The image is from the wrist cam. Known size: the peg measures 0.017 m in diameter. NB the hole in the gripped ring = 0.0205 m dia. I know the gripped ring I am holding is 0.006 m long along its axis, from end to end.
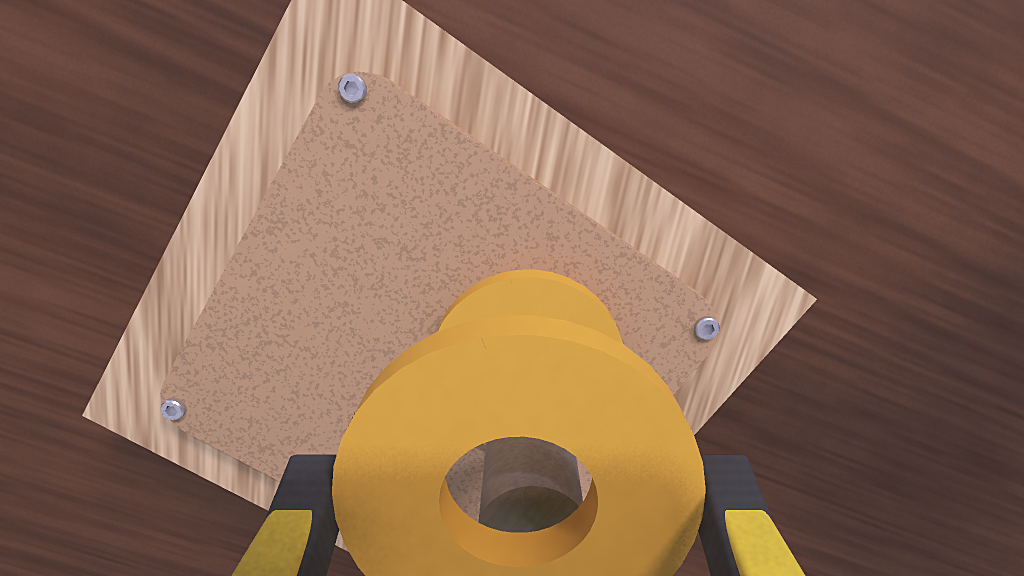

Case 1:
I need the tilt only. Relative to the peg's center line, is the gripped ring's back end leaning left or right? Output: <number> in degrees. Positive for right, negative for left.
0
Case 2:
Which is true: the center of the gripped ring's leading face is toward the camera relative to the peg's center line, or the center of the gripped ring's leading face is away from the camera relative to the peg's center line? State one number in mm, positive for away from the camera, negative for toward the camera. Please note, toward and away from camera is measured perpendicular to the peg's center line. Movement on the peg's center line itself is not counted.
-15
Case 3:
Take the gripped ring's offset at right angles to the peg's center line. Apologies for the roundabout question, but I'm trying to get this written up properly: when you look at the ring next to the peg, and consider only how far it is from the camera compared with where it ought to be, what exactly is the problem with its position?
It's too close to the camera
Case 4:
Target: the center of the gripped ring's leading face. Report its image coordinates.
[518, 473]
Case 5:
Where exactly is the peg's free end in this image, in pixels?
[532, 531]
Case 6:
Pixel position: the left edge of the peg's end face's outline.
[478, 532]
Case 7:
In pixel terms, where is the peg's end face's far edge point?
[532, 574]
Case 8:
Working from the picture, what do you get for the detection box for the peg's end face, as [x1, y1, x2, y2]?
[478, 486, 586, 574]
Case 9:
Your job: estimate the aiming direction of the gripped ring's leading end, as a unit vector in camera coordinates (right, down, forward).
[0.00, -0.33, 0.94]
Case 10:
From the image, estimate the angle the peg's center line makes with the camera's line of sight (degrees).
42
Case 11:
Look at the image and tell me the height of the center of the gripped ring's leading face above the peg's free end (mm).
5
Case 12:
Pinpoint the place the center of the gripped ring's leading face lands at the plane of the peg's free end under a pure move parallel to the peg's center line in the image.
[518, 450]
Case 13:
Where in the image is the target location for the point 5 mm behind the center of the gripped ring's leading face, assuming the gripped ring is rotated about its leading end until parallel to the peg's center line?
[518, 497]
